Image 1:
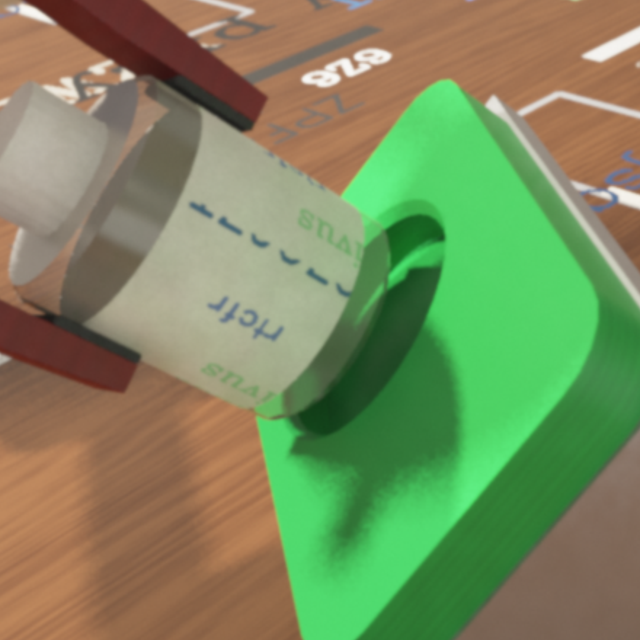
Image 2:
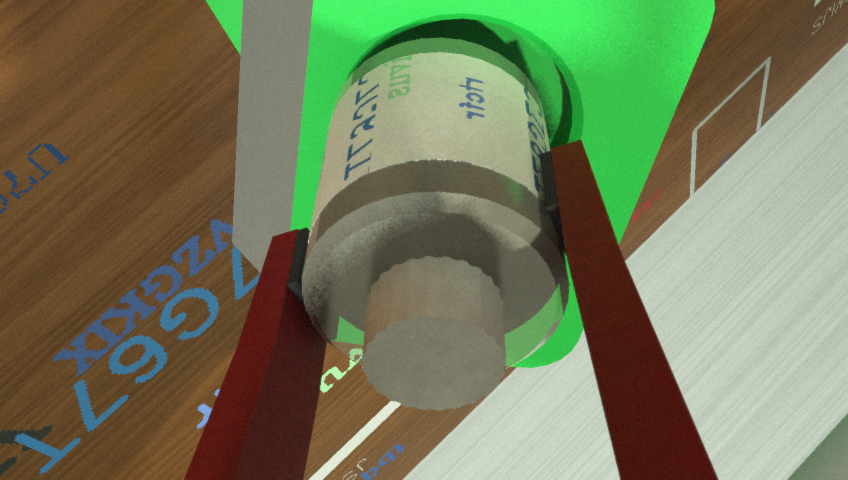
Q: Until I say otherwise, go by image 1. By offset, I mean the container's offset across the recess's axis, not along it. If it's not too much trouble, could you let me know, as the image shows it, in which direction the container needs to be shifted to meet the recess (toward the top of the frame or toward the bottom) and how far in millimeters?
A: Toward the top of the frame, 3.8 mm

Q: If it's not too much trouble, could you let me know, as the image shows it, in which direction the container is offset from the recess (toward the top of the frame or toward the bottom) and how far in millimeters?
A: Toward the bottom of the frame, 3.8 mm

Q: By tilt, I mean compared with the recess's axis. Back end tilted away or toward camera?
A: toward

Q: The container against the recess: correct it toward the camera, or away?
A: toward the camera
